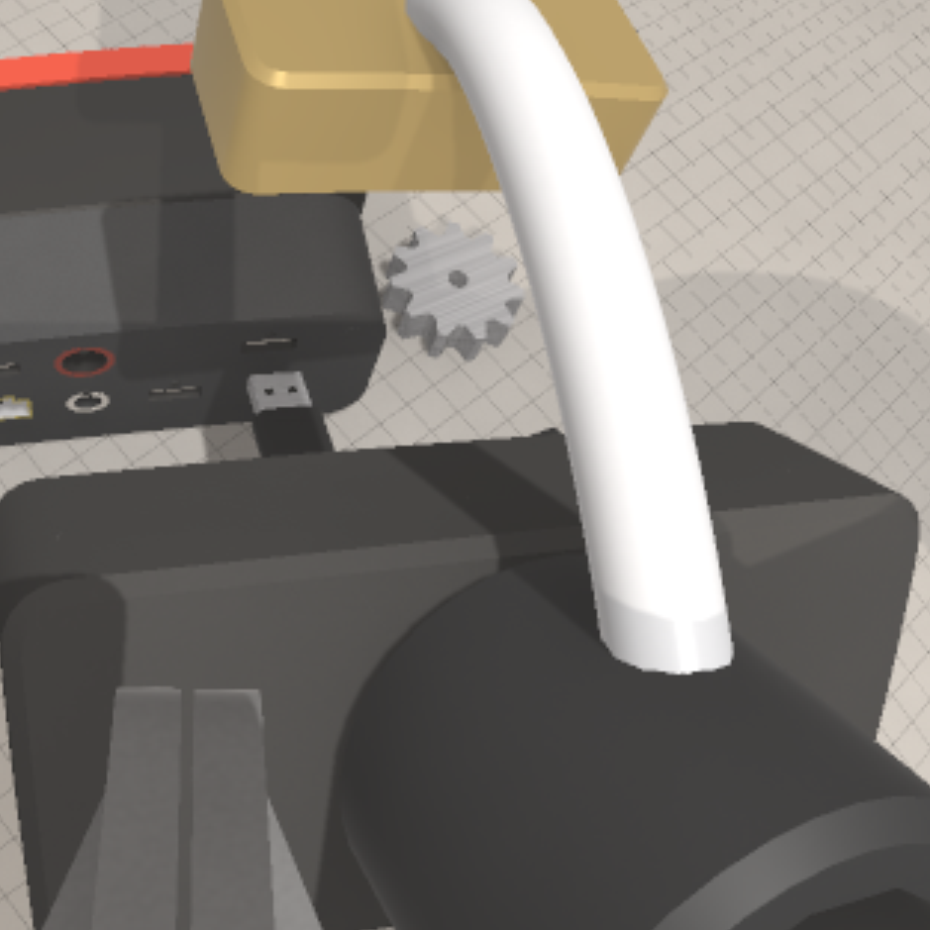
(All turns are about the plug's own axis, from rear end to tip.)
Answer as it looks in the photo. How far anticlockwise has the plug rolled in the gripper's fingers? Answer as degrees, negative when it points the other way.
0
